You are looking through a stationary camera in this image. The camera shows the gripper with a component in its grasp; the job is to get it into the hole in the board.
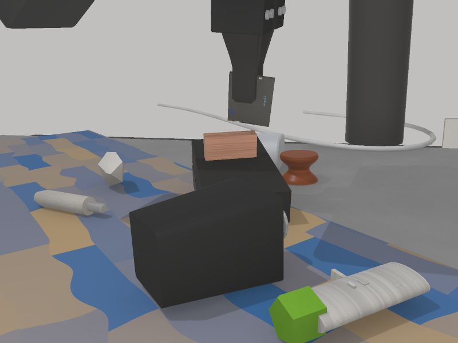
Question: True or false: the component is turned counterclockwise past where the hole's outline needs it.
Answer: False
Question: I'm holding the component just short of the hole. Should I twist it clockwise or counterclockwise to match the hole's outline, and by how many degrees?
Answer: Counterclockwise, 21 degrees.
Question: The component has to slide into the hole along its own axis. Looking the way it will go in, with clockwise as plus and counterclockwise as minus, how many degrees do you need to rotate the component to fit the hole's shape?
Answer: -21°
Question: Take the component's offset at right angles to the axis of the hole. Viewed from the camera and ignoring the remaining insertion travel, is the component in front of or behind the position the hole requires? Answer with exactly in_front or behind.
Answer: behind
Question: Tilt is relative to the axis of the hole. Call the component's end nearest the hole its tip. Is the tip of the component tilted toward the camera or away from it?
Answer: away
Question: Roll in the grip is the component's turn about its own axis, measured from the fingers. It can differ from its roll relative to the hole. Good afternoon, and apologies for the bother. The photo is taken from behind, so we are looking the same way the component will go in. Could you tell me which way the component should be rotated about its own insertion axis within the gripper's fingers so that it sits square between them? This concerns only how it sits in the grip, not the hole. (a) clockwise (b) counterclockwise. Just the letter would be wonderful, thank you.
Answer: a
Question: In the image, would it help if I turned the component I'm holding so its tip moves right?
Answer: Yes
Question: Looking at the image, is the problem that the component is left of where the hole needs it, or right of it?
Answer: It's right of it.
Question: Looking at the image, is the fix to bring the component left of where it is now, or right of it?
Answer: The fix is to bring it left.
